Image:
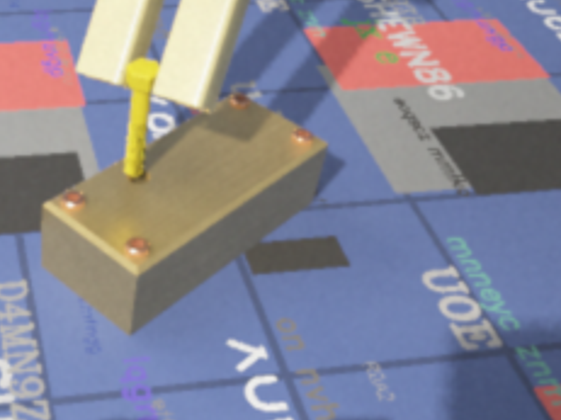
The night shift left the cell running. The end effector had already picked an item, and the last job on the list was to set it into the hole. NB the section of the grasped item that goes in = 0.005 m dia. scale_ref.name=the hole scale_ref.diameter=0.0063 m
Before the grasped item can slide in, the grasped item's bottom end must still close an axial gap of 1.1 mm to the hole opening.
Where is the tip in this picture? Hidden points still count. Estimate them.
[133, 170]
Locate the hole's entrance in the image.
[138, 176]
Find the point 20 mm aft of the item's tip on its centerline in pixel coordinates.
[140, 107]
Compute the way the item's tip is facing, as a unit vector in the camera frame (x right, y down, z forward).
[-0.05, 0.73, 0.68]
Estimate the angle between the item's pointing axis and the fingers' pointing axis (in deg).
39
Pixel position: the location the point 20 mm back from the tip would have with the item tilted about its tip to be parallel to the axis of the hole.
[140, 107]
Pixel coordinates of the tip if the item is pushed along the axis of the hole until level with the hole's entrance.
[133, 173]
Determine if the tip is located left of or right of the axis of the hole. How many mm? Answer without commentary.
1.4 mm left
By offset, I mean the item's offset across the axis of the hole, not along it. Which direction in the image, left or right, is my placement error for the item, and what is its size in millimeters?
Left, 1.4 mm
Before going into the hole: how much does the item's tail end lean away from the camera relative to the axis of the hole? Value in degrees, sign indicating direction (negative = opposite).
0
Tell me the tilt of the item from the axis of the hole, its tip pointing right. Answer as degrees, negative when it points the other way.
0
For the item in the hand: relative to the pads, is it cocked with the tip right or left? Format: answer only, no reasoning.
left
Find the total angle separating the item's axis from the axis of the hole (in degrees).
0
